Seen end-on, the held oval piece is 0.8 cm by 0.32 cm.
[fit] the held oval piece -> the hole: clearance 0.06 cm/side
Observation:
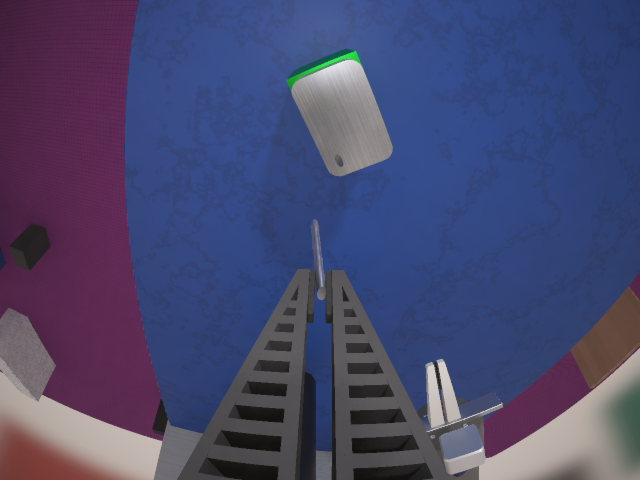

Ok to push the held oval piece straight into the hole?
Not yet. Tilt the held oval piece's tail end 4° to the left and 10° toward the viewer, pivoting on its tip. Turn it 25° anticlockwise, as seen from its tail end. Shift the held oval piece 15 mm to the right and 1 mm away from the viewer. Then guide it straight in.
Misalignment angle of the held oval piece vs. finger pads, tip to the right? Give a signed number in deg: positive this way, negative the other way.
-6
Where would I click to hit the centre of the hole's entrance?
x=339, y=160
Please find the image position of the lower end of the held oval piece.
x=314, y=226
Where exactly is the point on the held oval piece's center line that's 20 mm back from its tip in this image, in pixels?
x=318, y=262
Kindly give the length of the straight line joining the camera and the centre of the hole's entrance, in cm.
20.2 cm
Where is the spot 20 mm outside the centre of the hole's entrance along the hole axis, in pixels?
x=341, y=173
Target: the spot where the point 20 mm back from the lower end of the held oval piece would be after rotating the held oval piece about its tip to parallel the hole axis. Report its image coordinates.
x=313, y=256
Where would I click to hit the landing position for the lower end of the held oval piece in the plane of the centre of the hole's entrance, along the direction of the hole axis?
x=315, y=160
